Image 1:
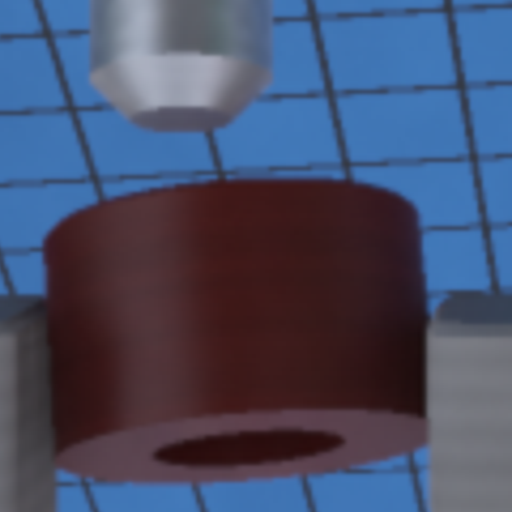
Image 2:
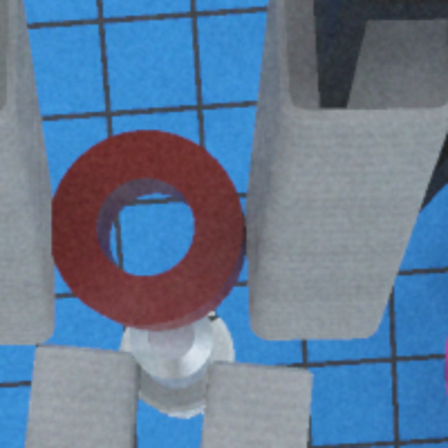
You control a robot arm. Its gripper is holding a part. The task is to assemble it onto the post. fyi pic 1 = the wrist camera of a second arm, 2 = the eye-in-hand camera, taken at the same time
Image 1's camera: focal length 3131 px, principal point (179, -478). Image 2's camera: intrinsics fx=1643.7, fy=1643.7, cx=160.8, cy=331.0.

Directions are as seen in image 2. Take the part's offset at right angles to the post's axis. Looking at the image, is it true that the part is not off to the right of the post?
Yes
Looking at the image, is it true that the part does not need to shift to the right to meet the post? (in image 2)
No
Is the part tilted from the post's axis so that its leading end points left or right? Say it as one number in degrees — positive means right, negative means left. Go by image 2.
3.9
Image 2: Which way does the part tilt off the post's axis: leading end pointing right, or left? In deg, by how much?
Right, 3.9°
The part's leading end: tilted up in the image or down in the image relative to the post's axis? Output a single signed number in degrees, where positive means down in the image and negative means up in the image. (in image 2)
-0.1
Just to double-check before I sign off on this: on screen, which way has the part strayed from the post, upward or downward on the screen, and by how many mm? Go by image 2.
Upward, 8.5 mm
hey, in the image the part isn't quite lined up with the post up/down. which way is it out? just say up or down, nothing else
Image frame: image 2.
up
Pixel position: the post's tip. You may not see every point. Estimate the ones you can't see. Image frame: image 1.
(181, 119)
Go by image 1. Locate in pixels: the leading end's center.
(230, 224)
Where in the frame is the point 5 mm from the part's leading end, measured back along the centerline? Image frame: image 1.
(239, 339)
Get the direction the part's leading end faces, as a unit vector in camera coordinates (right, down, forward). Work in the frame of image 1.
[-0.07, -0.89, 0.44]
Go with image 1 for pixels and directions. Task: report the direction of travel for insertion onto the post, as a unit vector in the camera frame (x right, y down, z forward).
[0.00, -0.90, 0.44]
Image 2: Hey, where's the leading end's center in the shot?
(155, 239)
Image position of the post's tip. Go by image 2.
(171, 336)
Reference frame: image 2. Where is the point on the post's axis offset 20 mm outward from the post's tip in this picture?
(166, 321)
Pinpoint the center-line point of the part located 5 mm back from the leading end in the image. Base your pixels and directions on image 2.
(150, 233)
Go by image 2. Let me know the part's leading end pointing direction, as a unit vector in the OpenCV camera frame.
[0.09, 0.06, 0.99]
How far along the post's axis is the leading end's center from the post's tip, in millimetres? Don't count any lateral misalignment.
2.4 mm
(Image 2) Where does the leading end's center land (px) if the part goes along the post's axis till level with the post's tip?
(156, 242)
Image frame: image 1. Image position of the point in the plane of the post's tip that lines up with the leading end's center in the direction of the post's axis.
(230, 169)
